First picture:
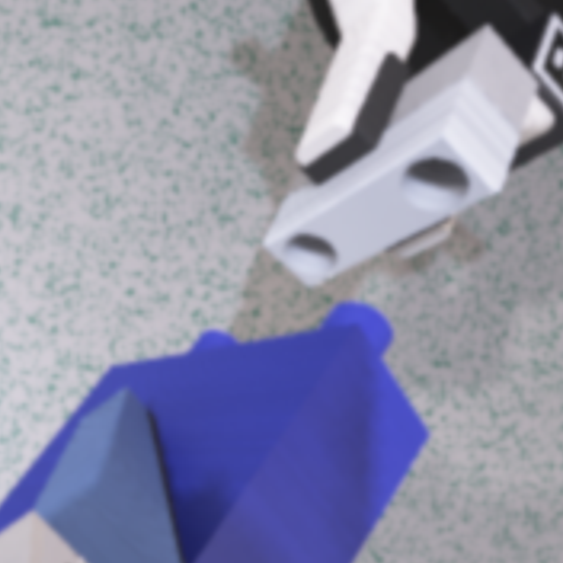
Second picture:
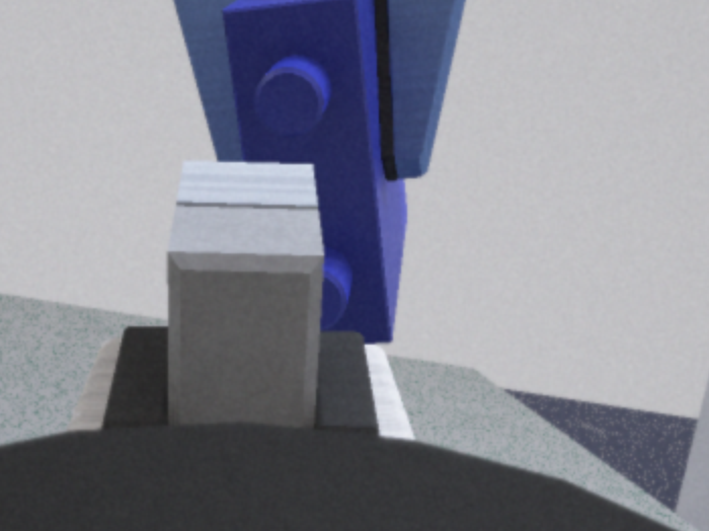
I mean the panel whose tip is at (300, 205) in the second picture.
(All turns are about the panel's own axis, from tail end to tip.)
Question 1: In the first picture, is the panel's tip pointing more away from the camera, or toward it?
away
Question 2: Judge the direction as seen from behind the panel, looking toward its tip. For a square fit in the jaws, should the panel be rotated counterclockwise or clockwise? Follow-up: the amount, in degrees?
0°
